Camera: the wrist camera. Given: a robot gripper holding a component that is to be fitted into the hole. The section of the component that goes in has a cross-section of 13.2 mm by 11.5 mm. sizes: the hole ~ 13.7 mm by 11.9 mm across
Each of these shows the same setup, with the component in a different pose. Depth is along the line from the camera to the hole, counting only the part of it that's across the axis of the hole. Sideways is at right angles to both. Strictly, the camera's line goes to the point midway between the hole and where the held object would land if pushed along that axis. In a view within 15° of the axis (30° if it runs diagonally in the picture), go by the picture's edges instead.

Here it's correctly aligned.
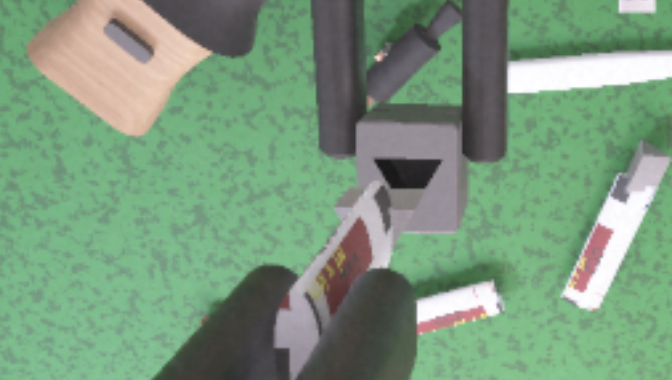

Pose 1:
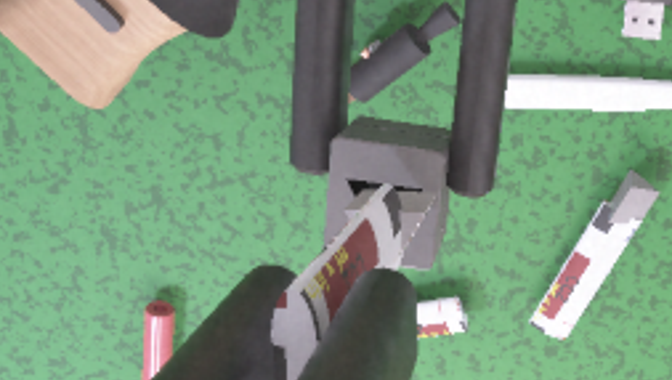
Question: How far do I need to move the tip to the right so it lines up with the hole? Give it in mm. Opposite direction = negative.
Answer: -3.4

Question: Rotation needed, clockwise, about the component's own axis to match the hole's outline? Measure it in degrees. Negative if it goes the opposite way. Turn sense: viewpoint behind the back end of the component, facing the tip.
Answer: +6

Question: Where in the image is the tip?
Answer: (401, 211)

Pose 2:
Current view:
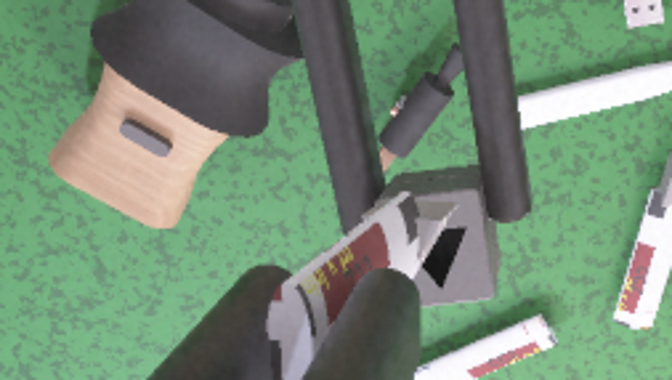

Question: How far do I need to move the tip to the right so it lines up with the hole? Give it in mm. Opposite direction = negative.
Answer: +4.2

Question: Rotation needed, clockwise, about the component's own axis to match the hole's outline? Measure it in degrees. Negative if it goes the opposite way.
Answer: -9

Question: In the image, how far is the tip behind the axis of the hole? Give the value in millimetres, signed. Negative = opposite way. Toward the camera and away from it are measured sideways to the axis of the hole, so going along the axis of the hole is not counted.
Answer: -8.2

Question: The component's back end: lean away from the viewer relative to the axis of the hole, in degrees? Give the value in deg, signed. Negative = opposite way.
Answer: 0

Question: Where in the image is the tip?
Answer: (422, 221)

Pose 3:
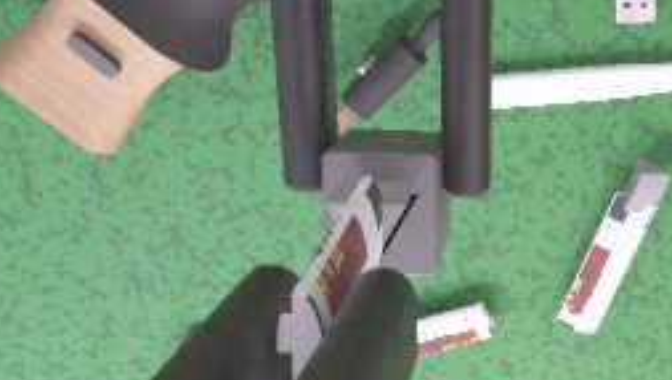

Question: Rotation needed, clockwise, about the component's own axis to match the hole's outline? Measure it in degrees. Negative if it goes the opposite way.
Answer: 0

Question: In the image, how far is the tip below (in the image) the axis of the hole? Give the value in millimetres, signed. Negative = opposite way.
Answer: -2.6

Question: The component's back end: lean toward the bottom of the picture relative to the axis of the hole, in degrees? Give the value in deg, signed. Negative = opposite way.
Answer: +1

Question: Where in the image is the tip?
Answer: (378, 202)

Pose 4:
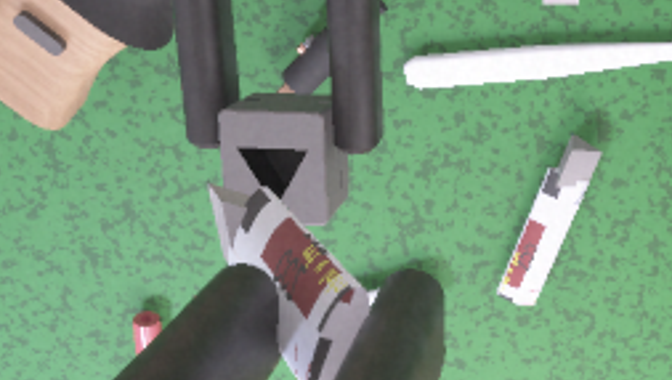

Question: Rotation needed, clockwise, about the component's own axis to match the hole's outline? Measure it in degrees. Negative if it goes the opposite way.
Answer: -22

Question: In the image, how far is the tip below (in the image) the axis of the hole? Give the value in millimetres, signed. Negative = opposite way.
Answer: +2.5

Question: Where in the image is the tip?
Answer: (237, 214)

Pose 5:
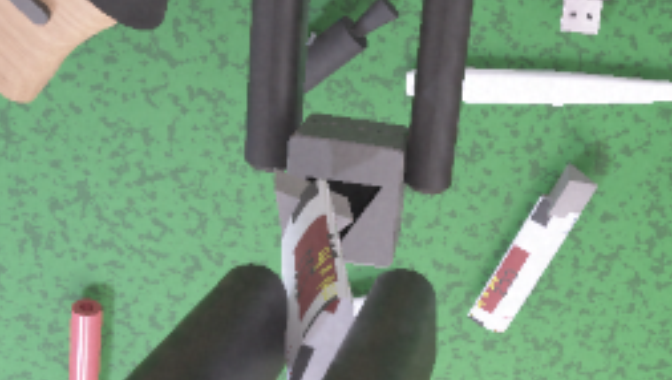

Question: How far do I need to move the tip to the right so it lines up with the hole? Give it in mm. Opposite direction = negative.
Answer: +6.0

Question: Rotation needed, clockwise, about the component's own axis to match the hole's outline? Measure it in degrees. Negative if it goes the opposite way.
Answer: -17

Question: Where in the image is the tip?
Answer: (302, 201)
